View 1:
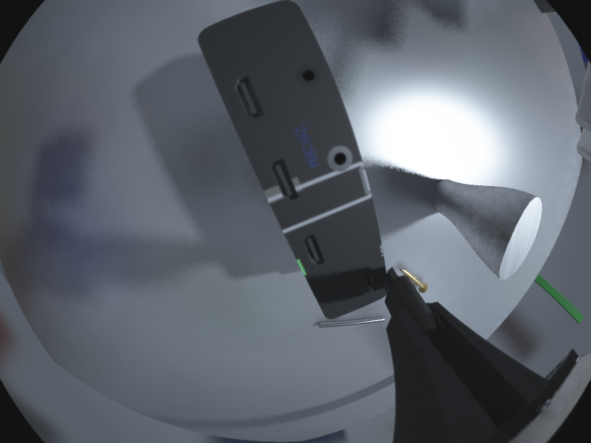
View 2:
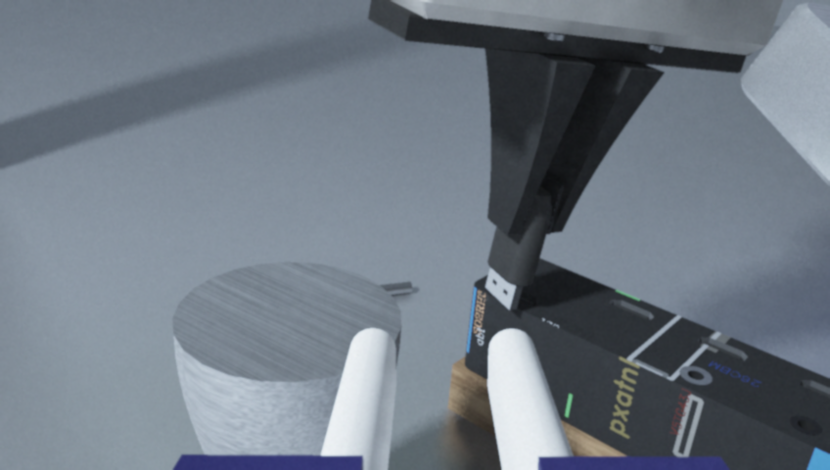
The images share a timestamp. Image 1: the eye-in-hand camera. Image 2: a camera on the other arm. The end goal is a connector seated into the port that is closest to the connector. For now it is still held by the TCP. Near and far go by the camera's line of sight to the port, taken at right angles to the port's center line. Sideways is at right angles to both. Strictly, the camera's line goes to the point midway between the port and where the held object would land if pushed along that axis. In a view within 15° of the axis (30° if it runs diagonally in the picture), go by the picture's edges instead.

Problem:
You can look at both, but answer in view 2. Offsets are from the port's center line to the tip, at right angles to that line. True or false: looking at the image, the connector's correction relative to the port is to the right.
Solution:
True

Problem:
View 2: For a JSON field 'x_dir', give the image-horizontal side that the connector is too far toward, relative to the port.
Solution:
left

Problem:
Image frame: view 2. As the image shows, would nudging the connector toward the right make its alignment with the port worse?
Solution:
No

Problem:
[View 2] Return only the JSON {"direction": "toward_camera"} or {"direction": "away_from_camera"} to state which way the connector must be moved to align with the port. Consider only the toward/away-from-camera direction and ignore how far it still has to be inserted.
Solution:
{"direction": "away_from_camera"}

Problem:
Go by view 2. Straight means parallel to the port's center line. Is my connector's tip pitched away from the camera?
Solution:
No.

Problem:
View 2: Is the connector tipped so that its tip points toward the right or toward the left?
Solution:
Its tip points toward the left.

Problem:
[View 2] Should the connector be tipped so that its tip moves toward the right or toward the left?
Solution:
Its tip should move toward the right.

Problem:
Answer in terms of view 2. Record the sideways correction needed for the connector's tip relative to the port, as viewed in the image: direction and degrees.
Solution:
Right, 6°

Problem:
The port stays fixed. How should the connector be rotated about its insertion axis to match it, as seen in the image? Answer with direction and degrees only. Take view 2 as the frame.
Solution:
counterclockwise 22 degrees

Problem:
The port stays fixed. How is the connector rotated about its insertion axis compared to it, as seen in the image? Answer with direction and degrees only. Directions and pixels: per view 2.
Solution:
clockwise 22 degrees

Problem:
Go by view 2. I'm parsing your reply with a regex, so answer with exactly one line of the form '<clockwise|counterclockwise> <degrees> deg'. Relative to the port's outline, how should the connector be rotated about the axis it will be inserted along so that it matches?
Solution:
counterclockwise 22 deg
